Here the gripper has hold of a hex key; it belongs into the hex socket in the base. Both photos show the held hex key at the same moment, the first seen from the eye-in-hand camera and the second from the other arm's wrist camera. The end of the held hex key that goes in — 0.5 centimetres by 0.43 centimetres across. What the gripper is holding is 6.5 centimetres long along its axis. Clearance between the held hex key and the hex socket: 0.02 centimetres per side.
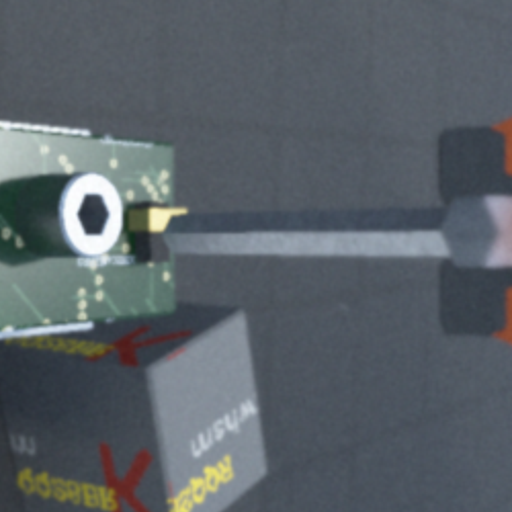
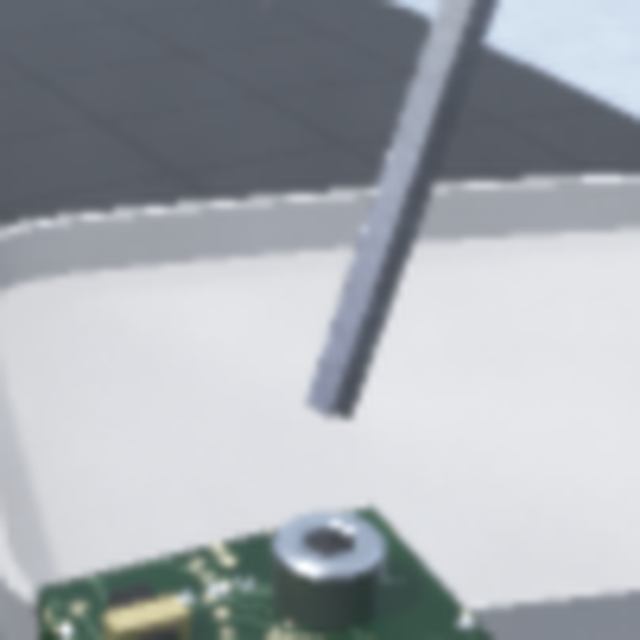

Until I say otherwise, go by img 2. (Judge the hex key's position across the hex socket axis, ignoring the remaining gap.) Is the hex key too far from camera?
Yes

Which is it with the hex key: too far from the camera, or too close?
Too far from the camera, 2 mm.

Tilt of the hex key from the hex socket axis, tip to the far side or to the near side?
near side

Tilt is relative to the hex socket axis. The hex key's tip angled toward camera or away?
toward

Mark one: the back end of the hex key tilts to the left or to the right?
right

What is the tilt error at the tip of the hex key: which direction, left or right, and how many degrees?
Left, 14°
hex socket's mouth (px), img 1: [93, 214]
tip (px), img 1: [179, 233]
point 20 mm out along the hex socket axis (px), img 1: [238, 211]
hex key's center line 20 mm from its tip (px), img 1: [297, 232]
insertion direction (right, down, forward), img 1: [-0.92, 0.01, 0.39]
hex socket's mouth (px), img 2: [329, 539]
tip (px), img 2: [328, 408]
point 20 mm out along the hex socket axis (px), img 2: [340, 346]
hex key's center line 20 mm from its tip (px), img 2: [400, 200]
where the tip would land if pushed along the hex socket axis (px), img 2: [322, 525]
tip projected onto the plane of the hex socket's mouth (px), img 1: [91, 234]

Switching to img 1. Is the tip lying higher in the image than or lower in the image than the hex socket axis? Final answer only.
lower

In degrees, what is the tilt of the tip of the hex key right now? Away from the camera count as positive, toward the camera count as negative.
+17°

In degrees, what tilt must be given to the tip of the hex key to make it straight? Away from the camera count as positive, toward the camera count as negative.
-17°

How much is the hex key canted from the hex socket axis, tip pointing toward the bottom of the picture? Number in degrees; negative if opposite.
0
